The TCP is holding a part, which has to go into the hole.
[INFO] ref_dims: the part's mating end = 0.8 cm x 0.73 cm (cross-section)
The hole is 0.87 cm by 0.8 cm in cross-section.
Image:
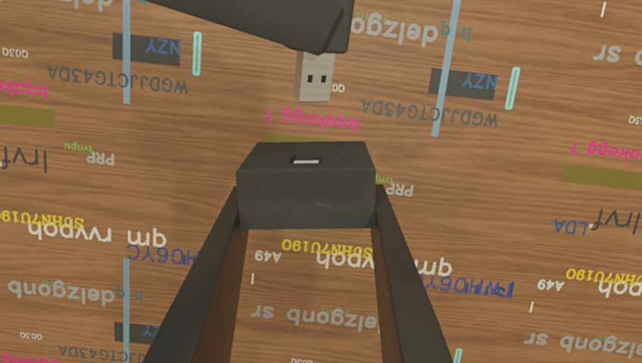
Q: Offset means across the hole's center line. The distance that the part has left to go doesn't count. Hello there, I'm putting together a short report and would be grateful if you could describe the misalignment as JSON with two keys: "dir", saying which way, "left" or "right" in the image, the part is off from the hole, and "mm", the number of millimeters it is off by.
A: {"dir": "right", "mm": 1}

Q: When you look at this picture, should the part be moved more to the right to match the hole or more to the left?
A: left

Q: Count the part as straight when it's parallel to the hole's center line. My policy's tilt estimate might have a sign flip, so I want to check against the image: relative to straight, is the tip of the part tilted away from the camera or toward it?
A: The tip is tilted away from the camera.

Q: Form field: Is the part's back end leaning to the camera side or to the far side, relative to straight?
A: The back end leans 8° to the camera side.

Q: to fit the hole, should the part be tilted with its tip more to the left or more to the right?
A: right

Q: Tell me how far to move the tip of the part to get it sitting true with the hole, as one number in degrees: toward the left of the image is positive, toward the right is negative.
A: -7°

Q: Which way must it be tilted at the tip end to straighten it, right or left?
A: right
